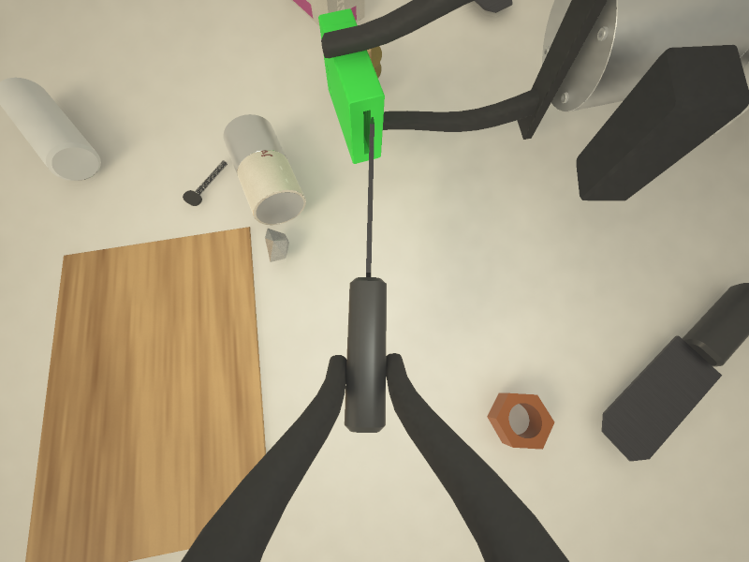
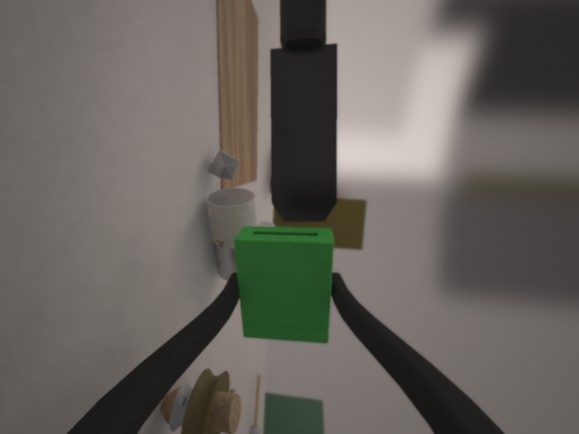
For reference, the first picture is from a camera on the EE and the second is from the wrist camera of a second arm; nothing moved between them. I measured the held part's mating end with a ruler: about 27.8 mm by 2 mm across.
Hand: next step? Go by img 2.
Swing the held part's back end 18.2° toward the viewer, pivoting on its tip. Move the held part 8 mm to the left and 1 mm away from the viewer. Then push it straight in.
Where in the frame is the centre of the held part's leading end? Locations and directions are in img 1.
(372, 131)
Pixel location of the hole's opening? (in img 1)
(367, 134)
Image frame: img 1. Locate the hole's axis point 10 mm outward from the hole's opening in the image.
(372, 150)
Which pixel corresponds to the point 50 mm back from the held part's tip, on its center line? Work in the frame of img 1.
(369, 230)
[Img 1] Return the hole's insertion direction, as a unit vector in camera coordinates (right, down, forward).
[-0.29, -0.92, 0.25]
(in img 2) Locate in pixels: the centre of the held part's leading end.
(303, 221)
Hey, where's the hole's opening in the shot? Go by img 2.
(284, 233)
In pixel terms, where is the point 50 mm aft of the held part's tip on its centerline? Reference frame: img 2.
(303, 103)
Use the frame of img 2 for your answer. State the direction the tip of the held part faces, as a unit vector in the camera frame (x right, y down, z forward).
[0.01, 1.00, 0.04]
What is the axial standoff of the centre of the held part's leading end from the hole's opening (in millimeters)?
6 mm
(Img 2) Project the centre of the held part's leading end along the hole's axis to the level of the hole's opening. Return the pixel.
(303, 234)
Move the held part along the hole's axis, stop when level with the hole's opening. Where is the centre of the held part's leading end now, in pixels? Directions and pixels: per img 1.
(368, 120)
